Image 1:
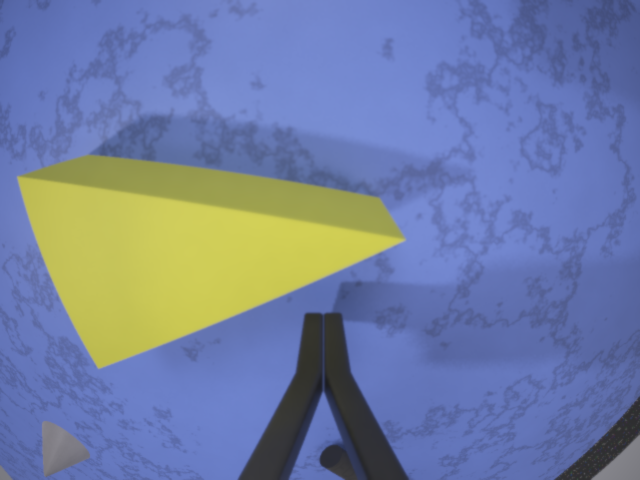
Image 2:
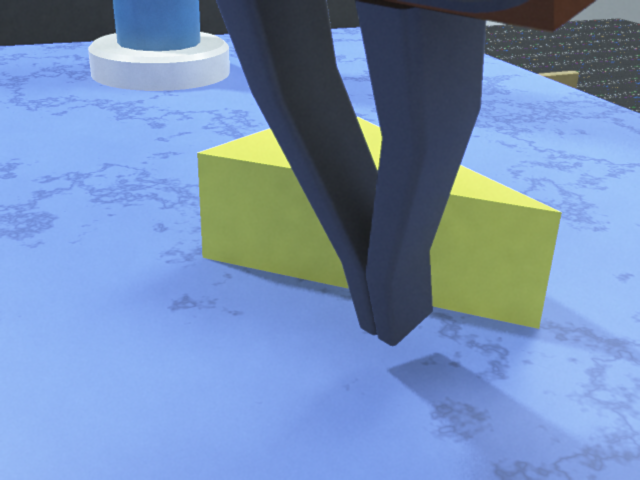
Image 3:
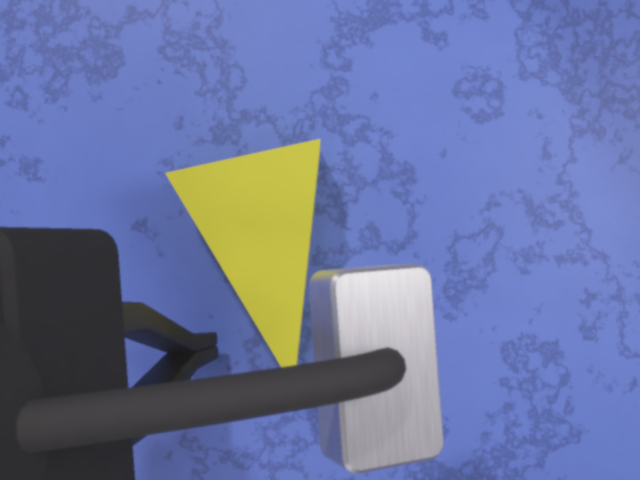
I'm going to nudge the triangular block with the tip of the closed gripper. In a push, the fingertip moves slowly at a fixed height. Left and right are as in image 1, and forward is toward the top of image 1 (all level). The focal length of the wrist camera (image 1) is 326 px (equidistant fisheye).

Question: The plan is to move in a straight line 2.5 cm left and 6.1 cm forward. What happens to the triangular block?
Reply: It slides, and turns counterclockwise by about 40° (seen from above).

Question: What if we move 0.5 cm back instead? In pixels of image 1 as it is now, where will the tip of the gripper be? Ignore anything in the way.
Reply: (323, 337)

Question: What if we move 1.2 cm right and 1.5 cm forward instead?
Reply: (358, 291)

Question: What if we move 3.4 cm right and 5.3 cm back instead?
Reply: (395, 411)
